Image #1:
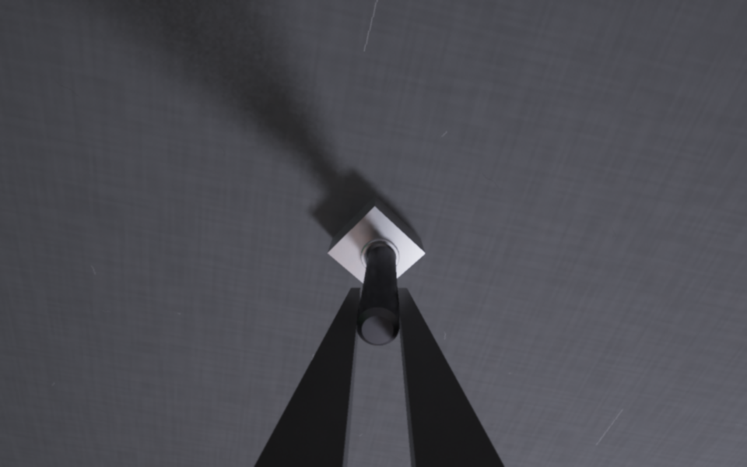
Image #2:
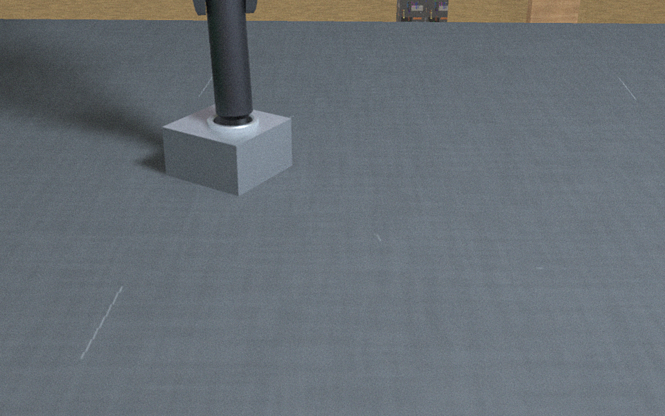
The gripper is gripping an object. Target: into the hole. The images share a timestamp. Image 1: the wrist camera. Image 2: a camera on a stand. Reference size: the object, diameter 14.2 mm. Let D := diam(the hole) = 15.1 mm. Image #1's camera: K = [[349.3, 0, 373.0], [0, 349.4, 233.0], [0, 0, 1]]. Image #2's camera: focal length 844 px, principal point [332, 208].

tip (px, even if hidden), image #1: [381, 258]
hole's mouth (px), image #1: [380, 257]
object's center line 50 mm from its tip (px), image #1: [378, 305]
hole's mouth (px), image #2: [232, 118]
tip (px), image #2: [234, 116]
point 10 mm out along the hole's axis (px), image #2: [231, 93]
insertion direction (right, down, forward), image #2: [-0.01, 0.90, 0.44]
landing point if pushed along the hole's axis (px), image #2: [235, 118]
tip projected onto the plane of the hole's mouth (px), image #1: [381, 257]

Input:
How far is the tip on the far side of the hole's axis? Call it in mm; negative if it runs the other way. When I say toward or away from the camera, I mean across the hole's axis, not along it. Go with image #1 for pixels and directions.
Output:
0

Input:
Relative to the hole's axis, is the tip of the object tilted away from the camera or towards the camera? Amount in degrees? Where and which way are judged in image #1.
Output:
away, 5°

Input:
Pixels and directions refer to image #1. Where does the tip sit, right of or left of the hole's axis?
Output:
right

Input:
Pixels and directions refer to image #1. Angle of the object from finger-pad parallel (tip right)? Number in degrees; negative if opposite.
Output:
2

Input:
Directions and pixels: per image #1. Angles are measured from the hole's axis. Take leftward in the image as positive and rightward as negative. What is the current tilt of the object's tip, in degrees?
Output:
-2°

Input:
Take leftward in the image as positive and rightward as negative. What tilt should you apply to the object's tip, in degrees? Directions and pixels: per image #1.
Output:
2°

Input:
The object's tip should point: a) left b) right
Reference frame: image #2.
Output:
a
